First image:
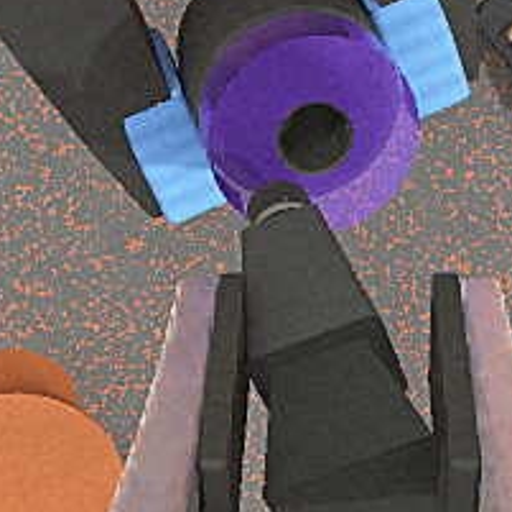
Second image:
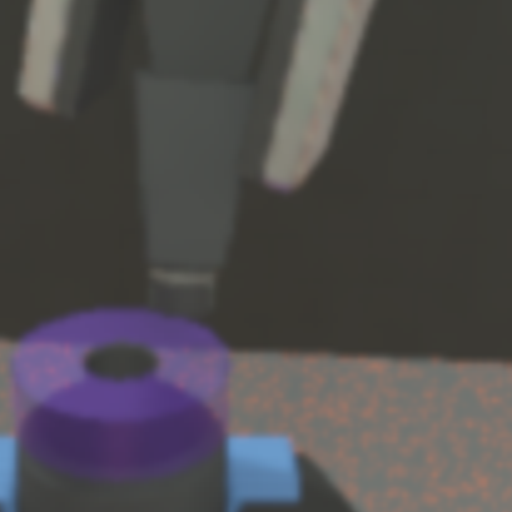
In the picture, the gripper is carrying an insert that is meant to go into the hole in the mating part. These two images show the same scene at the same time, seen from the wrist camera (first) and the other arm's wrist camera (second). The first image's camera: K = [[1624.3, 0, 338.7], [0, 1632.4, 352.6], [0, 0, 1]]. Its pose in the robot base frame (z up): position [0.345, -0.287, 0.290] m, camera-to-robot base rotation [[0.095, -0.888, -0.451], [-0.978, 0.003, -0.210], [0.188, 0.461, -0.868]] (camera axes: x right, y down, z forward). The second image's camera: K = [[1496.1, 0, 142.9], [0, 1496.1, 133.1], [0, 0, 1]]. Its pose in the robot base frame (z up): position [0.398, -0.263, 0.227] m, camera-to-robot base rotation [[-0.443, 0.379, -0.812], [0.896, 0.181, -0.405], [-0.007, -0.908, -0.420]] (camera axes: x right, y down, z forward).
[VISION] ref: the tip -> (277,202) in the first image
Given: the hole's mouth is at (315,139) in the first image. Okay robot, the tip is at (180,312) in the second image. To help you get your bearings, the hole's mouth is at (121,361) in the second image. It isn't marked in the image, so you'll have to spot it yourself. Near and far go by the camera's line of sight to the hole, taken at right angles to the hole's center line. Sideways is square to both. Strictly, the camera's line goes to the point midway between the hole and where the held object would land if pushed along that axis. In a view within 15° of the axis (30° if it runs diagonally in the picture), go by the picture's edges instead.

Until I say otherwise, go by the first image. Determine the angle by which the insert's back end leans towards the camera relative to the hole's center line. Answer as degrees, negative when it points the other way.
-15.2

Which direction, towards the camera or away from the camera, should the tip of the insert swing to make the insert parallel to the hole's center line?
Away

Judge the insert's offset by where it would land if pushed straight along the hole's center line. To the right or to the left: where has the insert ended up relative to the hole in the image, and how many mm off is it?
To the left, 5.5 mm

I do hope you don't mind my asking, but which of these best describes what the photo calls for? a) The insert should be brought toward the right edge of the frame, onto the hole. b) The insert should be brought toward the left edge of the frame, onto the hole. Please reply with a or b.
a

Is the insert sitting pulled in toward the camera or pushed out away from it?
Pushed out away from the camera, 2.5 mm.

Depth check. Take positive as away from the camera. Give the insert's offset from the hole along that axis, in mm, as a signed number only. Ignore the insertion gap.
+2.5
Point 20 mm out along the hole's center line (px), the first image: (361,237)
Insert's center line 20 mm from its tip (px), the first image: (324,361)
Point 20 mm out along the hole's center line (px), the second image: (119,159)
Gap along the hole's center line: 3.7 mm
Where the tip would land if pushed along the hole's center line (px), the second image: (180,347)
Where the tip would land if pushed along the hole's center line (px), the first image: (270,184)

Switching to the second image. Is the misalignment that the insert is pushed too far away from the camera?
Yes

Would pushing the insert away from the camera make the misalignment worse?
Yes

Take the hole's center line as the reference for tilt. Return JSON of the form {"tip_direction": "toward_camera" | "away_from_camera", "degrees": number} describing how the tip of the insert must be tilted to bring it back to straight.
{"tip_direction": "away_from_camera", "degrees": 15.3}

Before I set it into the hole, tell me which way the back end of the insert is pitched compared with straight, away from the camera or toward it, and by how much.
Away from the camera by 15.3°
